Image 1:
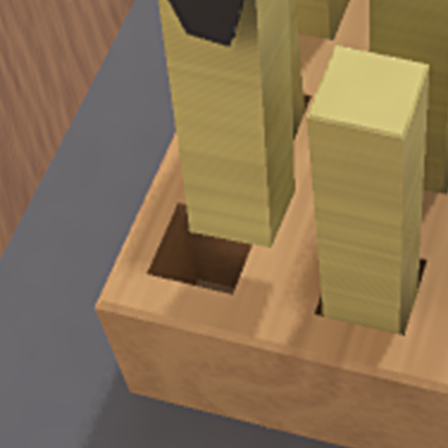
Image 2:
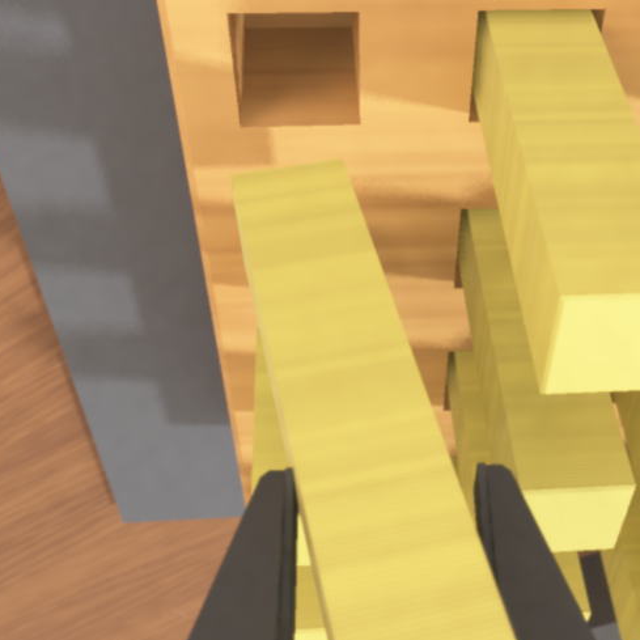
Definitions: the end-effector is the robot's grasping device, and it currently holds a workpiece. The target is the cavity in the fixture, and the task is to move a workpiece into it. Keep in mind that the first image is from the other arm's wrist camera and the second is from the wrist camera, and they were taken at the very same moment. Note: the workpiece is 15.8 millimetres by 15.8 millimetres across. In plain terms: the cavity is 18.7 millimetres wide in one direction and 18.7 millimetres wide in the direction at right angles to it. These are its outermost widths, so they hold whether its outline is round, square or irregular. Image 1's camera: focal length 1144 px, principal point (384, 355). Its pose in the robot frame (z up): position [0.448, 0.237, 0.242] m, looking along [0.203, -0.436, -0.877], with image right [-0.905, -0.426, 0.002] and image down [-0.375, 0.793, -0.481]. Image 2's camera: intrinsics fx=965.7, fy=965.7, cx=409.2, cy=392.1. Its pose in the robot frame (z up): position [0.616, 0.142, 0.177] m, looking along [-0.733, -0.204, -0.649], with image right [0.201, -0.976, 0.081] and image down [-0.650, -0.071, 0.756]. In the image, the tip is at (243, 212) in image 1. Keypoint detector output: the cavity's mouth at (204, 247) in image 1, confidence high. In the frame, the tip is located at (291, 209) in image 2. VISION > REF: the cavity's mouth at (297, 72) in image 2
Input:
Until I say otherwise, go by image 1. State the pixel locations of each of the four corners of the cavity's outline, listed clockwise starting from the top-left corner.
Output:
(177, 202), (262, 221), (232, 295), (146, 274)
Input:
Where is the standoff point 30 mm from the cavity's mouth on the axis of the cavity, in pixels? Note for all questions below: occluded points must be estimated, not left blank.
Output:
(182, 155)
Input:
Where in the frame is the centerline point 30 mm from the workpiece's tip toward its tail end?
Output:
(233, 85)
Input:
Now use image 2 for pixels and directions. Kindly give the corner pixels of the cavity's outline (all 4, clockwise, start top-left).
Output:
(226, 13), (359, 11), (360, 124), (240, 127)
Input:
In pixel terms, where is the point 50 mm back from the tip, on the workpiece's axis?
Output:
(368, 481)
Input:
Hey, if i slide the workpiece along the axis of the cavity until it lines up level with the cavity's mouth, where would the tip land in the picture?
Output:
(290, 135)
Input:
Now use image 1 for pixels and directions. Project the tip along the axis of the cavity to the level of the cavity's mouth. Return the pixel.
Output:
(253, 265)
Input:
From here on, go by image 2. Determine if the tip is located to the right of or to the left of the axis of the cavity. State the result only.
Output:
left
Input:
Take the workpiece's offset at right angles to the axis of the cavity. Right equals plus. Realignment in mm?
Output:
1 mm
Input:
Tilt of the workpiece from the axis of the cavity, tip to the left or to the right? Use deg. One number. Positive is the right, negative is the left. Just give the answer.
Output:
-10
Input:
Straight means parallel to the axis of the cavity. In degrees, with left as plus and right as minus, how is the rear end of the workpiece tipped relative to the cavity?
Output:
-10°
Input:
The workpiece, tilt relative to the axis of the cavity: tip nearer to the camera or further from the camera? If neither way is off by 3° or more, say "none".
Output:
none
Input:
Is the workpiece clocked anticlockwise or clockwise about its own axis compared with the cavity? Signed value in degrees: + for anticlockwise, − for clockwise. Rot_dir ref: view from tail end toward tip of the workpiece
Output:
1
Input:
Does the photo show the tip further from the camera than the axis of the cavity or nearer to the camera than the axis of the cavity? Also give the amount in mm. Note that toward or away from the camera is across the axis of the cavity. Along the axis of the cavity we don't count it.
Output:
further, 11 mm
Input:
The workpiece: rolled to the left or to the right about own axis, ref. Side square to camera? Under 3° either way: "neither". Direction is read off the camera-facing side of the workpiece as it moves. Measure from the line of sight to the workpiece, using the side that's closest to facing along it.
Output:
right
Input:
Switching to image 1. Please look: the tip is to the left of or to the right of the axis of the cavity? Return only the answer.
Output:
right
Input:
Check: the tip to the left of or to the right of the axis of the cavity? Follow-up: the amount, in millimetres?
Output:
right, 9 mm
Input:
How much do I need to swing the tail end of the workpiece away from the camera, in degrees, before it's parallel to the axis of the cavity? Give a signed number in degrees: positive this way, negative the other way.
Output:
-9
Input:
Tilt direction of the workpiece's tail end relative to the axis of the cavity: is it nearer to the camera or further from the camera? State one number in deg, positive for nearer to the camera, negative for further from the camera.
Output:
-9
